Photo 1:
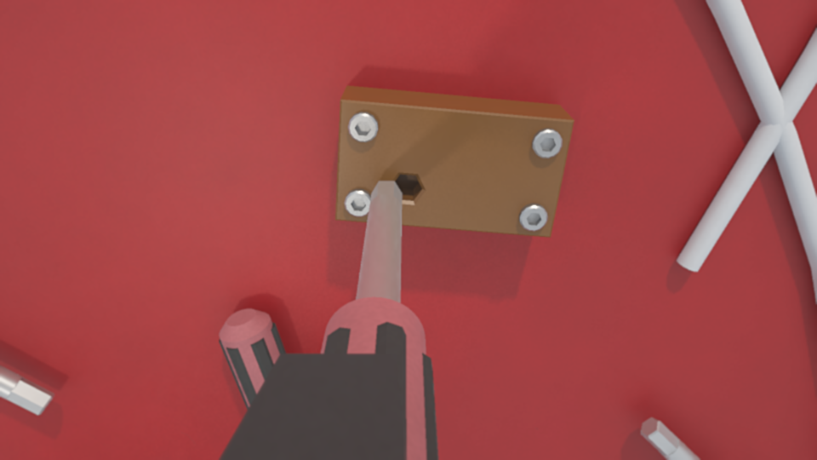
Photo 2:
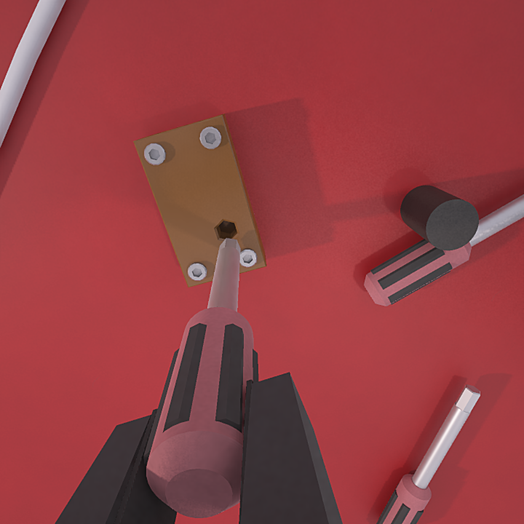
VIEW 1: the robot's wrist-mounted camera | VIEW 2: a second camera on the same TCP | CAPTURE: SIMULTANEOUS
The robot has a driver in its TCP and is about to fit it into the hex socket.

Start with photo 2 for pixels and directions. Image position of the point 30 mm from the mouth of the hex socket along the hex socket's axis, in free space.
[222, 262]

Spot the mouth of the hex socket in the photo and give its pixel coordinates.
[226, 231]

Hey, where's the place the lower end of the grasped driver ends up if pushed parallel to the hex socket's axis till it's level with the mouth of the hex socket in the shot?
[230, 243]

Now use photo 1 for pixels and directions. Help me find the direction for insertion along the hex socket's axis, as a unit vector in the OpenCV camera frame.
[0.00, -0.41, 0.91]

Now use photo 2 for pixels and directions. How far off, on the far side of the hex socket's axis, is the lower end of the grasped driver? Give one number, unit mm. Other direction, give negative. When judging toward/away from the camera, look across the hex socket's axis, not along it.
+4.2

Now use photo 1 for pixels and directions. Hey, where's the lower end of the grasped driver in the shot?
[386, 192]

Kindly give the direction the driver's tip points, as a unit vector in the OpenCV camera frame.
[-0.01, -0.41, 0.91]

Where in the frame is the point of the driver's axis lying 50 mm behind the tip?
[377, 308]

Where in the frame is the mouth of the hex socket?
[406, 188]

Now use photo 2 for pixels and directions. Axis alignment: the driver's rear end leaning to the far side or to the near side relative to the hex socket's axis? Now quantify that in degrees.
near side, 0.2 degrees

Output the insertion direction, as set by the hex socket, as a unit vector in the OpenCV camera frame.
[-0.04, -0.36, 0.93]

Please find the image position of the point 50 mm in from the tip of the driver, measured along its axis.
[221, 317]

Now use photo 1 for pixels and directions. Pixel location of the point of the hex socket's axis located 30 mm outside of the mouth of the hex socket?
[405, 244]

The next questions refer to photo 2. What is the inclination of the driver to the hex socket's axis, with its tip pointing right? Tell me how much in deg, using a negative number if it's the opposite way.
+0.5

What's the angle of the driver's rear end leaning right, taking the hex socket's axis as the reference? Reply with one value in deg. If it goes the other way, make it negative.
-0.5

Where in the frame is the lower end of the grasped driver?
[230, 246]

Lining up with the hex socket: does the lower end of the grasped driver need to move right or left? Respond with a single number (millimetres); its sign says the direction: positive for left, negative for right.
+1.8

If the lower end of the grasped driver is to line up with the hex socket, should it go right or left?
left

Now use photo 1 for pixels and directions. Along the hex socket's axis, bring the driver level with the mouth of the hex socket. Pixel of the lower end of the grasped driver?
[387, 187]

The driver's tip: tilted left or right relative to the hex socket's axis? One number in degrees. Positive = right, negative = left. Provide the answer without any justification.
-0.4
